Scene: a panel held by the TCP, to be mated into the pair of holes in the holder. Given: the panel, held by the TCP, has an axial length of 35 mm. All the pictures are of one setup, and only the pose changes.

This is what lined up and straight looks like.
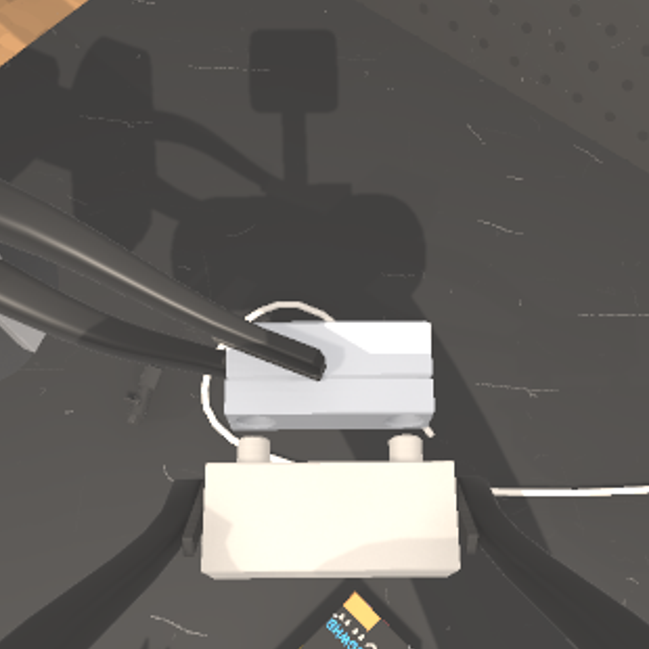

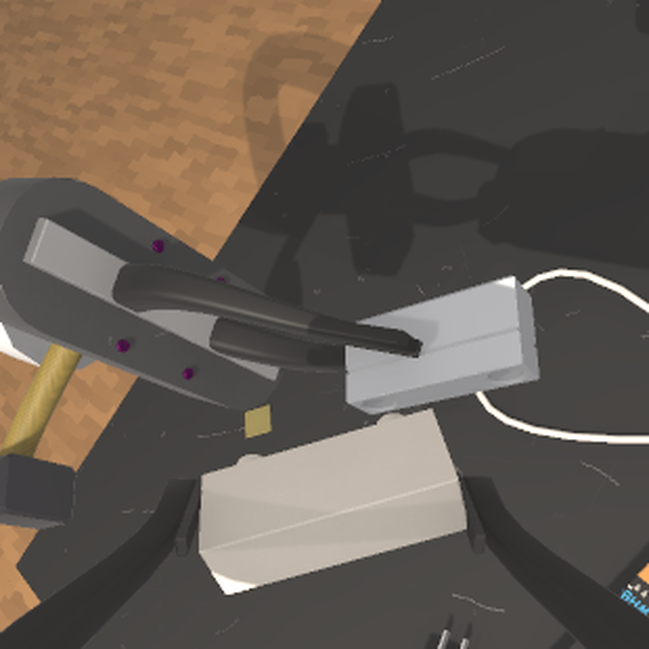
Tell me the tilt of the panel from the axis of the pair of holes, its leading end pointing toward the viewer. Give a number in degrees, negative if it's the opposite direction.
-33.3
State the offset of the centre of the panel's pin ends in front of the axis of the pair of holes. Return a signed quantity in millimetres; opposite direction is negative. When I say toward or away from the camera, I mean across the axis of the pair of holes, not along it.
7
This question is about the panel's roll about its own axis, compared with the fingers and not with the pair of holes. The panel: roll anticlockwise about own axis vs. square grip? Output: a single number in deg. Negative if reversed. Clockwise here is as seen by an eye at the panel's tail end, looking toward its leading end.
15.4
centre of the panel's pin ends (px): (321, 444)
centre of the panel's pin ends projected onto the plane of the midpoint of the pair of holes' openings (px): (320, 387)
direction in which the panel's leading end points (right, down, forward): [-0.11, -0.63, 0.77]

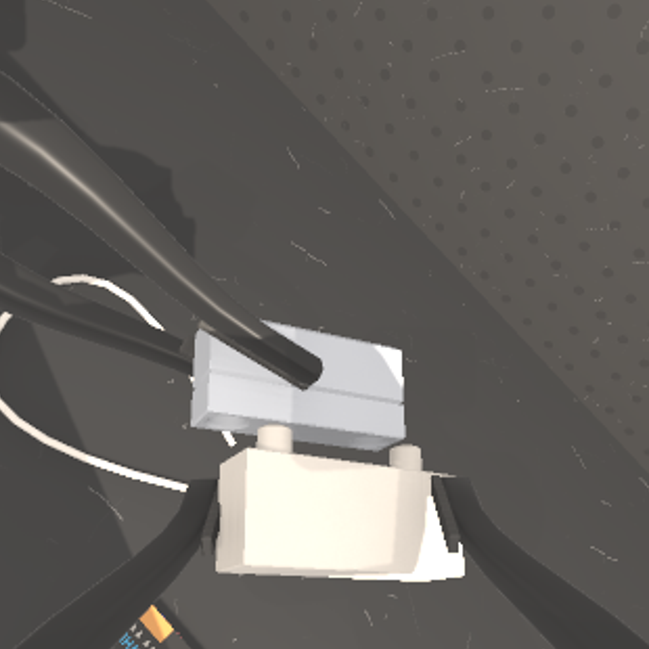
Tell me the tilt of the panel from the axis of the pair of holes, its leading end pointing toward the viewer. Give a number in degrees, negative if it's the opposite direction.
0.0
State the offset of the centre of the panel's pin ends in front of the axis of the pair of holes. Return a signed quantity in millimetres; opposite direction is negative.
-5
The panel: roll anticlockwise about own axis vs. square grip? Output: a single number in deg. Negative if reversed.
-29.6
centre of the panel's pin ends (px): (343, 439)
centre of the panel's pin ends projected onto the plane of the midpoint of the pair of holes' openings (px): (343, 438)
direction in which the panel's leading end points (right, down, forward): [-0.01, -0.96, 0.29]

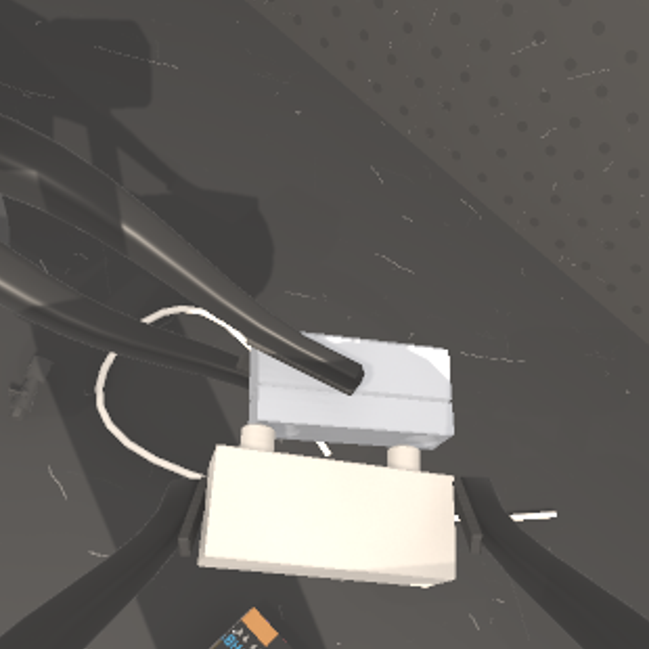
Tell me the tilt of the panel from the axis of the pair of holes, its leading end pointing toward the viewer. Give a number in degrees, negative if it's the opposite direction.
-1.4
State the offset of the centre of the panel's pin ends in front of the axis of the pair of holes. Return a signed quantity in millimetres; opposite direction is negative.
3
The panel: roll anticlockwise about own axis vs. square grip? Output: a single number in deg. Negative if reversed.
-15.6
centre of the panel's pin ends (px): (333, 439)
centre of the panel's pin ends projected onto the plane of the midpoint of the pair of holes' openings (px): (333, 432)
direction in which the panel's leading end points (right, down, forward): [0.05, -0.94, 0.33]
